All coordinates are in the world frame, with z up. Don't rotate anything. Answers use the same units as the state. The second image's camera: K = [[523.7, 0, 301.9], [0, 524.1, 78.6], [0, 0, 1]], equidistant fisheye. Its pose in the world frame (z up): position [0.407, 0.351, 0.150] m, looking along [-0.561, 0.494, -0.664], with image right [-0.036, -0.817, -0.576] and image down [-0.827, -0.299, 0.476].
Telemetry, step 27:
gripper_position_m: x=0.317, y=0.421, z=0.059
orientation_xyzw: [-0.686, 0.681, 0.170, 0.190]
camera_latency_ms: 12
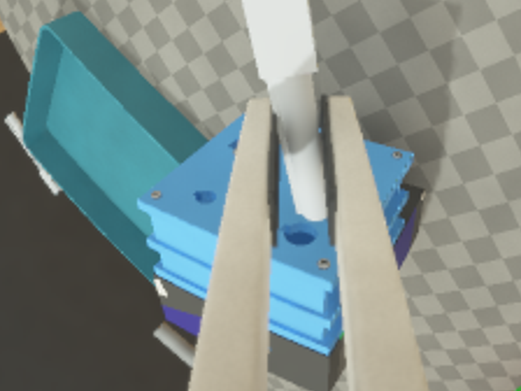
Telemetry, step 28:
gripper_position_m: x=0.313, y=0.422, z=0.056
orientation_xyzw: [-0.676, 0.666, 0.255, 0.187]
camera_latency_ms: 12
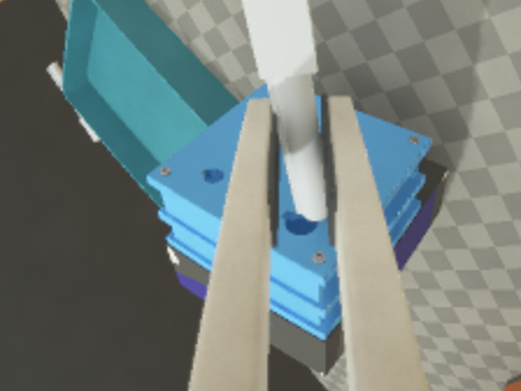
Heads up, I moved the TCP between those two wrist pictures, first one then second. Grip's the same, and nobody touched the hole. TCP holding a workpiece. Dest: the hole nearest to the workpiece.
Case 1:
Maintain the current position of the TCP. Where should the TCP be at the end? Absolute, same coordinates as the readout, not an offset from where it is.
x=0.313, y=0.422, z=0.056
